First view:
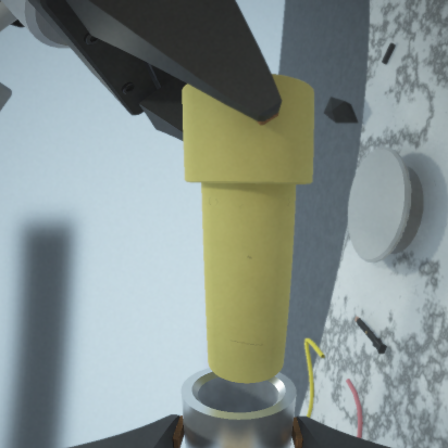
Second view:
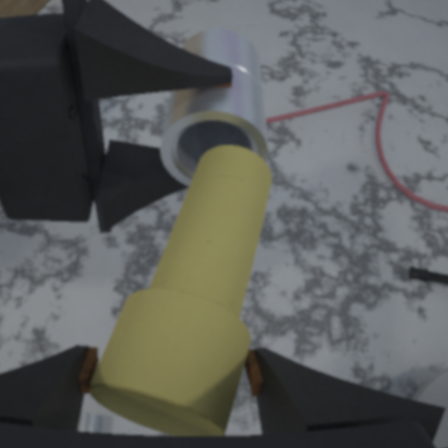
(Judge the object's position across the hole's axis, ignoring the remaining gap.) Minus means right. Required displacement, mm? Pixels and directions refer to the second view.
7.7 mm
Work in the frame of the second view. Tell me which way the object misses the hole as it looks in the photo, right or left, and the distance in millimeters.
Right, 7.7 millimeters
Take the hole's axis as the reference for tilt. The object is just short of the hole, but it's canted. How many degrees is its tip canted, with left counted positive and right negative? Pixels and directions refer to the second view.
-11°
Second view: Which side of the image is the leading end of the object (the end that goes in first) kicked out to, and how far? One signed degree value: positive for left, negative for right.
-11°
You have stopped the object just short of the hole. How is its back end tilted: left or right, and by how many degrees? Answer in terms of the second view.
Left, 11°
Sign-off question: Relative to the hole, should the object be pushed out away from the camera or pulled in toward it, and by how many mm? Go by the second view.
In toward the camera, 3.0 mm
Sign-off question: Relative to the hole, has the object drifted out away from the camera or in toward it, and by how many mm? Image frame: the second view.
Out away from the camera, 3.0 mm
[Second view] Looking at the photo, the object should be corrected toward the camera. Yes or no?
Yes
